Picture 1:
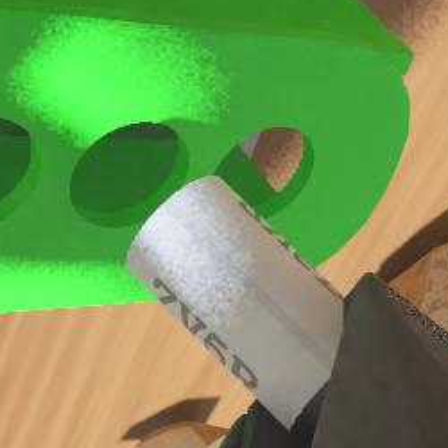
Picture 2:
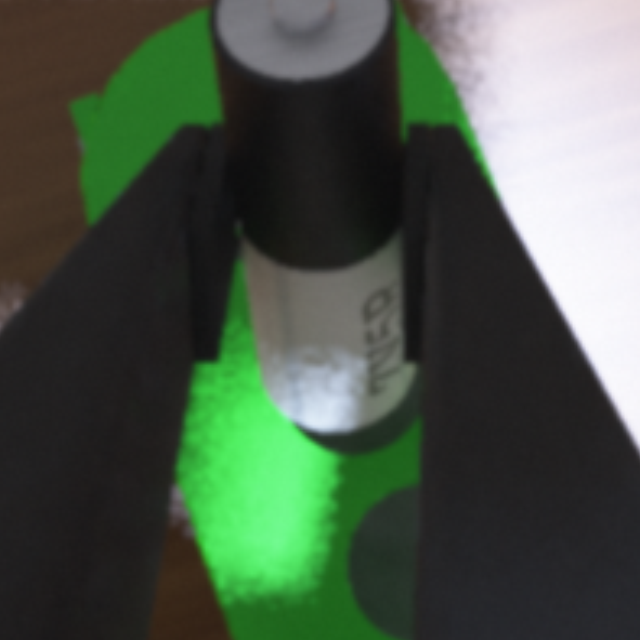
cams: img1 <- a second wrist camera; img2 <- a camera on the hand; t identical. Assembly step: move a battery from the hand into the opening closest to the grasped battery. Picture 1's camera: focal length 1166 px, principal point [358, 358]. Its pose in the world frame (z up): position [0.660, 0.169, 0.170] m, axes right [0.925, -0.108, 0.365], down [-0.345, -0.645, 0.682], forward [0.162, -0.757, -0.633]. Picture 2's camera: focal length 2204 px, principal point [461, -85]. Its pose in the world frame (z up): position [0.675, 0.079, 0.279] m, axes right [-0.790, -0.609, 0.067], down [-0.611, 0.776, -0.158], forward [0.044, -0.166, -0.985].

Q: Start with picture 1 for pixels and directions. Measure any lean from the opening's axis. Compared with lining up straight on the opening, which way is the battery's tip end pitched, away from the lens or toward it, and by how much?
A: Toward the lens, 21.5°

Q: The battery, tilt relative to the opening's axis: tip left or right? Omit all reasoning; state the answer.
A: left

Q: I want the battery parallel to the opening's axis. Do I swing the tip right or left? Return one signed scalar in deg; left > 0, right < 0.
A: -9.8
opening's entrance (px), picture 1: [130, 176]
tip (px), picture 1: [173, 223]
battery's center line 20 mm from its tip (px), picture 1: [301, 348]
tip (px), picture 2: [337, 363]
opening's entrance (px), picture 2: [353, 377]
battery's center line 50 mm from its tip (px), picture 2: [302, 12]
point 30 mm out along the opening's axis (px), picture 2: [335, 329]
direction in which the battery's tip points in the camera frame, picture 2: [0.01, 0.68, 0.73]
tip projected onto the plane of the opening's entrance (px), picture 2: [343, 378]
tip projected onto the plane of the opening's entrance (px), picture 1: [135, 169]
